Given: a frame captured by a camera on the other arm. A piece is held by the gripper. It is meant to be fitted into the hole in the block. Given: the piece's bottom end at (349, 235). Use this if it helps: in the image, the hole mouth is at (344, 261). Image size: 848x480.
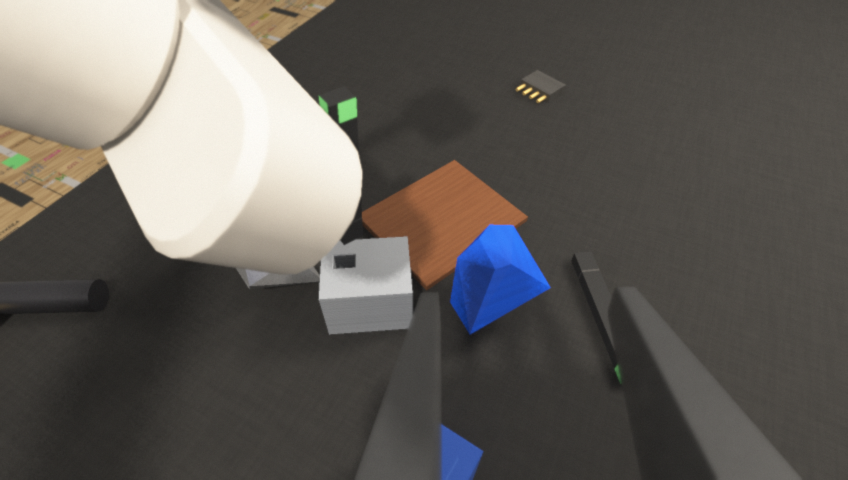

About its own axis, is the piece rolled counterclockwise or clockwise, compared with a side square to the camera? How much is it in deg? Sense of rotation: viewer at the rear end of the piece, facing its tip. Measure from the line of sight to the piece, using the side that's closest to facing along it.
27° counterclockwise
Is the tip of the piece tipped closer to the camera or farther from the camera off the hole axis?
farther
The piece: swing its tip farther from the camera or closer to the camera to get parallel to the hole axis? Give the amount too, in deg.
2° closer
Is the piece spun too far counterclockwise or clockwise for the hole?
Counterclockwise
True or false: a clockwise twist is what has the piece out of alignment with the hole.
False
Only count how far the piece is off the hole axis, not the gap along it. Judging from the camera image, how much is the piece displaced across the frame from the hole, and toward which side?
5 mm toward the right
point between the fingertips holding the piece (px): (350, 170)
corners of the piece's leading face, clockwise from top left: (335, 234), (354, 225), (363, 235), (344, 245)
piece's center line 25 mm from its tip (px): (346, 203)
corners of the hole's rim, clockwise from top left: (333, 255), (355, 254), (355, 267), (332, 268)
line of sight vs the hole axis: 38°
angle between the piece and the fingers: 41°
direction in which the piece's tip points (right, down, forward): [-0.07, 0.62, 0.78]
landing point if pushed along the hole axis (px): (353, 259)
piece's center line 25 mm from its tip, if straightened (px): (343, 202)
